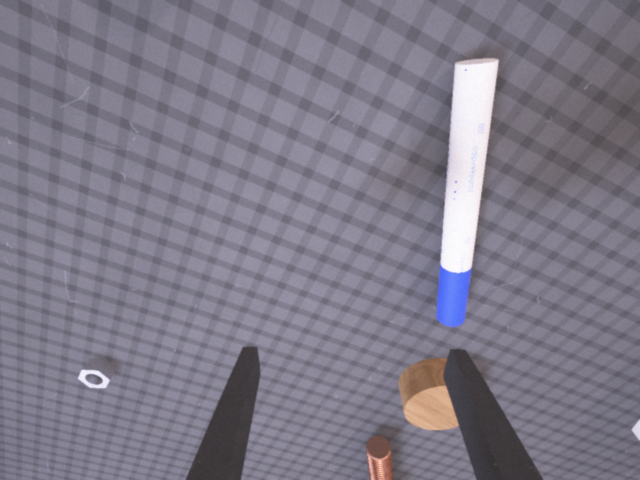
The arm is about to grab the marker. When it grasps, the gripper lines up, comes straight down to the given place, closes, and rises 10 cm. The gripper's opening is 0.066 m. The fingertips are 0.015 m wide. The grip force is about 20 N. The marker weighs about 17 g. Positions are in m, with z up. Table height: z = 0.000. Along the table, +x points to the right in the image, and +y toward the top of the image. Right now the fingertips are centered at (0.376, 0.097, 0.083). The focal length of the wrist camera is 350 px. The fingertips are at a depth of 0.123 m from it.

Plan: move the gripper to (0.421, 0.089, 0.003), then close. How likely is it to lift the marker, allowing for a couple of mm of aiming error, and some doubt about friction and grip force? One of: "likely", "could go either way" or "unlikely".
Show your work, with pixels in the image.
Open fingertips: (364, 252) and (482, 253)
Their height above the table: 0.003 m
Way in: clear.
The fingers overlap it by 0.014 m from their tips.
Width at the pads: 0.015 m
Once gripped, the pads press on it head-on.
Weight: about 17 g
Center of mass: (460, 216), 0.028 m horizontally from the middle of where it's gripped
The pads can hold that.
Answer: likely

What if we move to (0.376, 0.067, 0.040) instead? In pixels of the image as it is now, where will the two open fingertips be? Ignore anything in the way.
(278, 327) and (409, 329)

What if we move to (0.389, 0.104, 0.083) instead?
(293, 345) and (487, 347)

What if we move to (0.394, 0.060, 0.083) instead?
(310, 420) and (472, 423)

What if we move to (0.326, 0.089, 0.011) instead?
(190, 258) and (311, 259)
